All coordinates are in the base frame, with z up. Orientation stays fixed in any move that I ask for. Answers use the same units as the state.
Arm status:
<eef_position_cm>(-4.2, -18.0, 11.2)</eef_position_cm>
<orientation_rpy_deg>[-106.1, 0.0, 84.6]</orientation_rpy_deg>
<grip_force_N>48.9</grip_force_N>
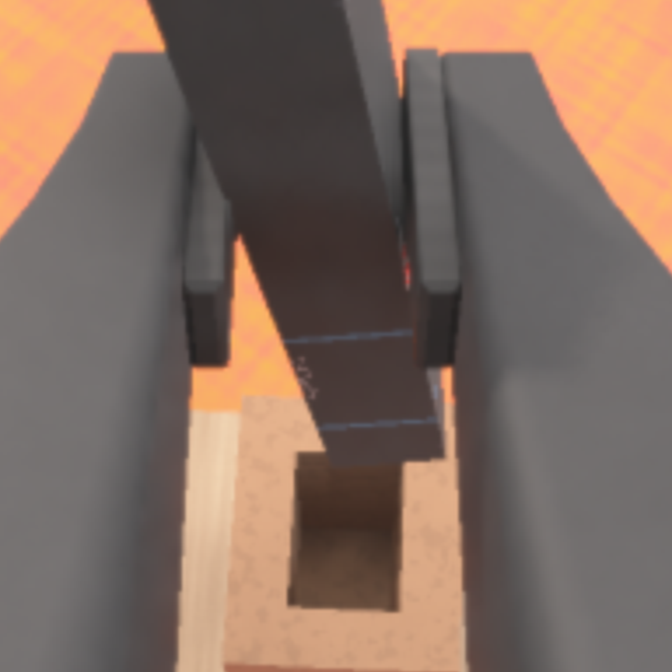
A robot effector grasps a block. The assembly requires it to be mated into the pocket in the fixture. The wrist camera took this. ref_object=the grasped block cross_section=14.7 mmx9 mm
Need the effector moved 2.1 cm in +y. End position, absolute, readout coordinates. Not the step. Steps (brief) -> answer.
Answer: Now at (-4.2, -18.0, 11.2)
Move by (0.0, 2.1, 0.0)
x: -4.2 + 0.0 = -4.2
y: -18.0 + 2.1 = -15.9
z: 11.2 + 0.0 = 11.2
Answer: (-4.2, -15.9, 11.2)
